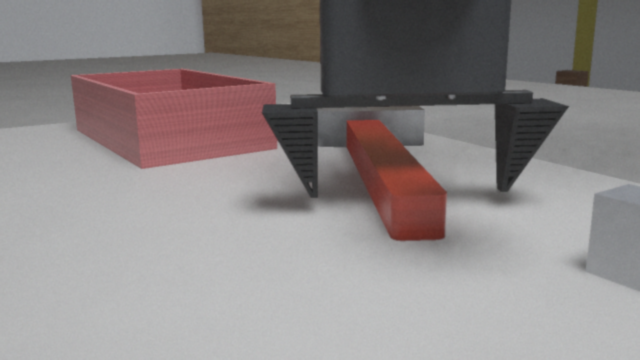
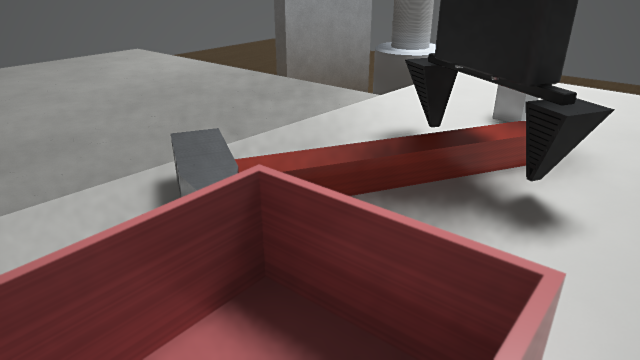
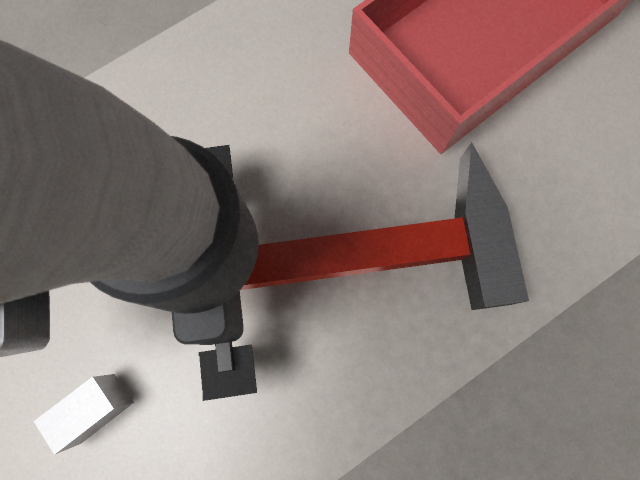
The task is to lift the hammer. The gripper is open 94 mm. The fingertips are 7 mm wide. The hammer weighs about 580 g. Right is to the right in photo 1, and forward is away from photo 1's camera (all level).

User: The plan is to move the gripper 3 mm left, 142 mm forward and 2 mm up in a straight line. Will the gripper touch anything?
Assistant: No
